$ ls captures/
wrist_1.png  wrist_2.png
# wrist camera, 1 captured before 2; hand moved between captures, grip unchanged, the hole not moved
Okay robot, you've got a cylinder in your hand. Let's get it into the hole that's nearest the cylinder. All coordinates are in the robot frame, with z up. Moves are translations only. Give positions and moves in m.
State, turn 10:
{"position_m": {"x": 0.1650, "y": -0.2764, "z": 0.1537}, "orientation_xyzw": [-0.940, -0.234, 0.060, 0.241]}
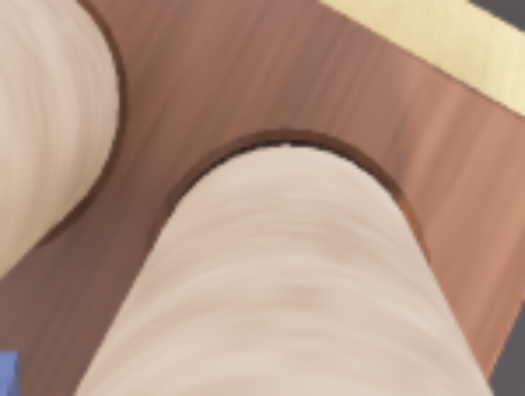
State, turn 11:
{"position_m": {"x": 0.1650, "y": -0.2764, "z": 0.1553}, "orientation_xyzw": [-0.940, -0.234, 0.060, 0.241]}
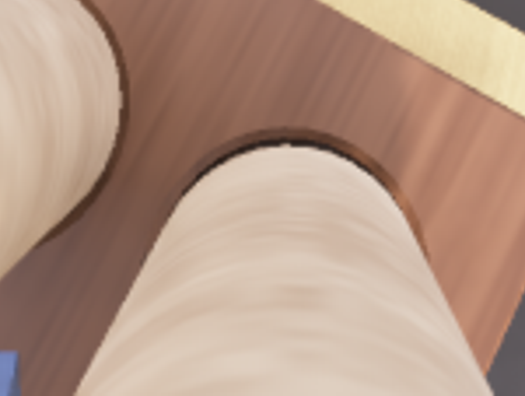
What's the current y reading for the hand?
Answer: -0.2764
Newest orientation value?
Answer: [-0.940, -0.234, 0.060, 0.241]
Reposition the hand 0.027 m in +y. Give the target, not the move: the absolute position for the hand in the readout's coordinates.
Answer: {"x": 0.1650, "y": -0.2494, "z": 0.1553}
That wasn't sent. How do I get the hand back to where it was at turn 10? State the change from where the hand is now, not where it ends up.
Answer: {"x": 0.0000, "y": 0.0000, "z": -0.0016}
